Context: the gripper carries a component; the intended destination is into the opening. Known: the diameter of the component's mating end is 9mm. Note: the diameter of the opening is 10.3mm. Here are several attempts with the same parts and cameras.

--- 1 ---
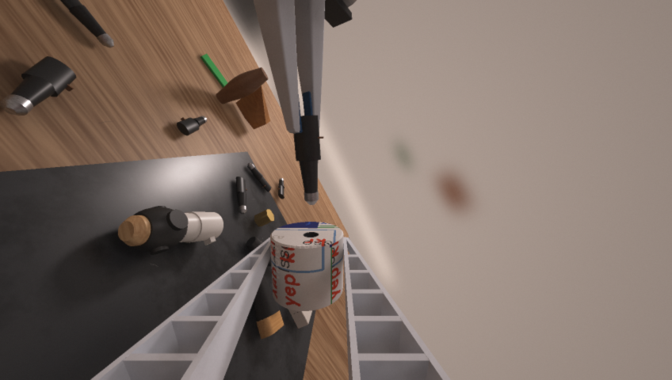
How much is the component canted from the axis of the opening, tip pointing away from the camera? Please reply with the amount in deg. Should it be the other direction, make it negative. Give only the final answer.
6
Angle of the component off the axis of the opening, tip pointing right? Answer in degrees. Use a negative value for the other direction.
4

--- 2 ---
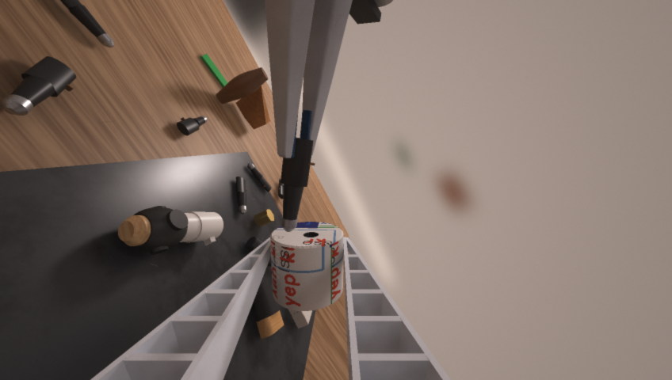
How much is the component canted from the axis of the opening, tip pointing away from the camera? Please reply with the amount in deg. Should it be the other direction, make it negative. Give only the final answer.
6
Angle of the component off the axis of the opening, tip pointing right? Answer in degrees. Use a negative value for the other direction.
-8

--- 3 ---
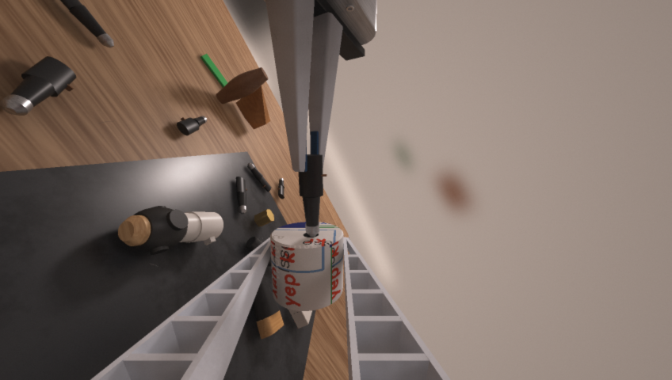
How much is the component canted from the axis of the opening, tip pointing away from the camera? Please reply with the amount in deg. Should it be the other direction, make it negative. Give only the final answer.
6
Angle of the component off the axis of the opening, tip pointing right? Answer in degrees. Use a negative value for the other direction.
1

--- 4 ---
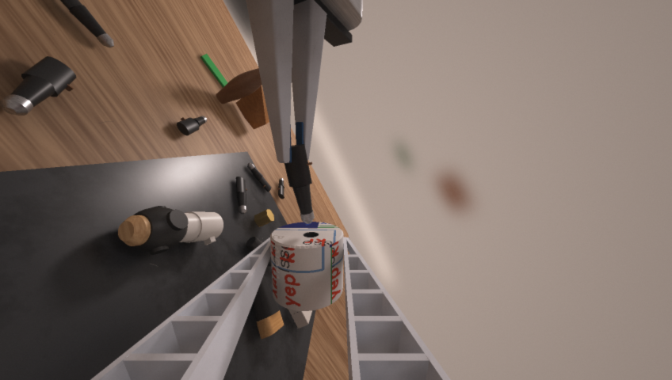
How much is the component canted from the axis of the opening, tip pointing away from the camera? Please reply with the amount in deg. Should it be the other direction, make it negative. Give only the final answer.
9
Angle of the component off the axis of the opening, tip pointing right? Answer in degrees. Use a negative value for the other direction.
10

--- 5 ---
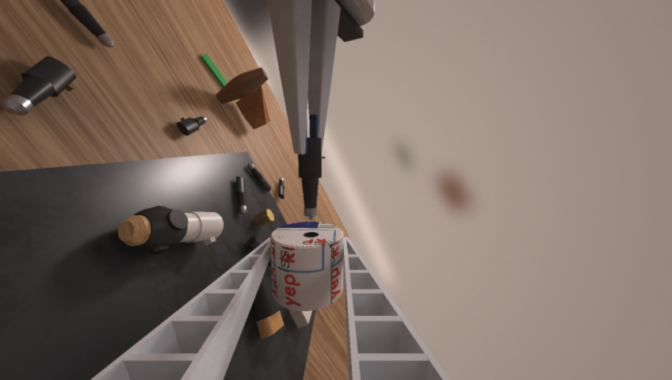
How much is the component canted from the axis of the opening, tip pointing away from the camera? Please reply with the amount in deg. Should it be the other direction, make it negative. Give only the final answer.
0
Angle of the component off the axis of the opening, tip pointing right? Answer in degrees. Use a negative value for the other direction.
0

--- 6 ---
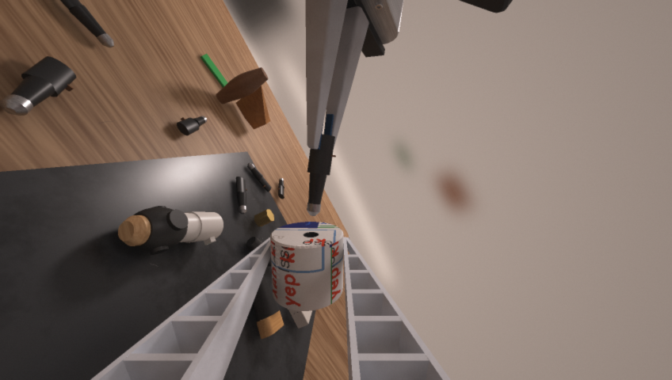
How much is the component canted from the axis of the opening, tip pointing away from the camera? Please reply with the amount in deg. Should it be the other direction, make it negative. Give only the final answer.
-4
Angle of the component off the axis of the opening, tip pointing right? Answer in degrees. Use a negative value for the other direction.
-8

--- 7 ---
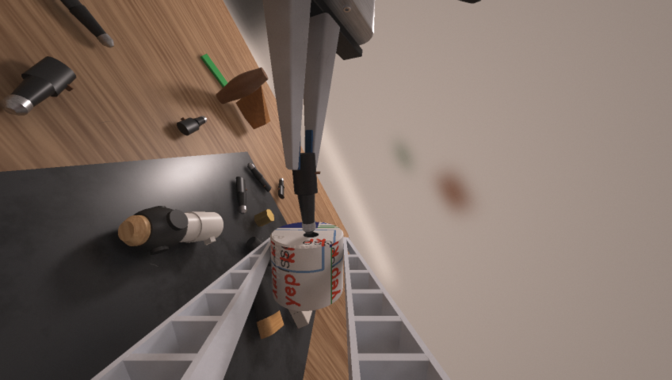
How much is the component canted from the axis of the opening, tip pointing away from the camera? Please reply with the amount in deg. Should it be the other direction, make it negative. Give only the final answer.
5
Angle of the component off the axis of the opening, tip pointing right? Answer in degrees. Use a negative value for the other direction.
3

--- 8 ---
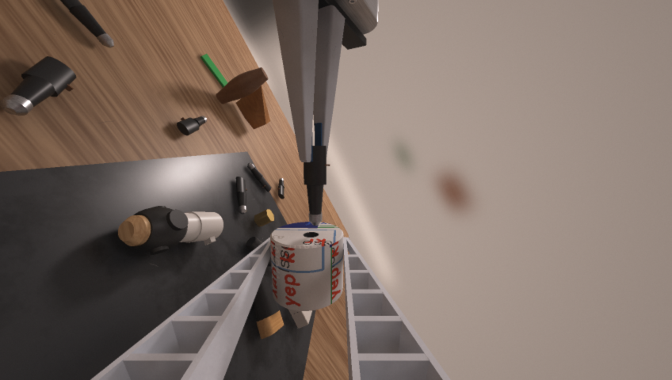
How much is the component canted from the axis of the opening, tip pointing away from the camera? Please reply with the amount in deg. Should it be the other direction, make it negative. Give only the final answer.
0
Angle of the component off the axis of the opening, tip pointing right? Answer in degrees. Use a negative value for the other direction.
0
